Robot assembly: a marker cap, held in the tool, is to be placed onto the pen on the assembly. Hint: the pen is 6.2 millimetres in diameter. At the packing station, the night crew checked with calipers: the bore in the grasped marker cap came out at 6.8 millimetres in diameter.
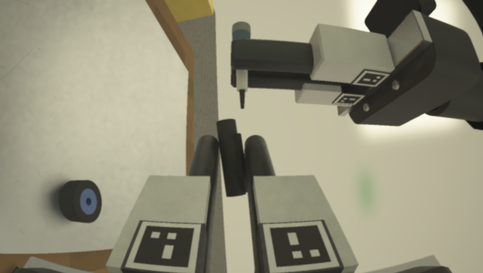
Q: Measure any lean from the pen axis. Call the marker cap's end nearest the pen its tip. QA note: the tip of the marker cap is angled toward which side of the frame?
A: Left
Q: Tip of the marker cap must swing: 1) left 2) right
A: 2
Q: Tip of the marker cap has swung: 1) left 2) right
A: 1
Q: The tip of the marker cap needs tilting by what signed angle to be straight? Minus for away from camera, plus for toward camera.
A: -7.1°
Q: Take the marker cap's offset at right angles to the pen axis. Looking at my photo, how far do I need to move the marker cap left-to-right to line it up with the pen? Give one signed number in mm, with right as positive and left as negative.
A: +8.2 mm
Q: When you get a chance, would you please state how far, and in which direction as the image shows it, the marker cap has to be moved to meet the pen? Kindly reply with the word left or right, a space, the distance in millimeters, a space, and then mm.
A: right 8.2 mm
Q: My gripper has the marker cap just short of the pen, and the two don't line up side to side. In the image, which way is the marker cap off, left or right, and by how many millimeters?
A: Left, 8.2 mm
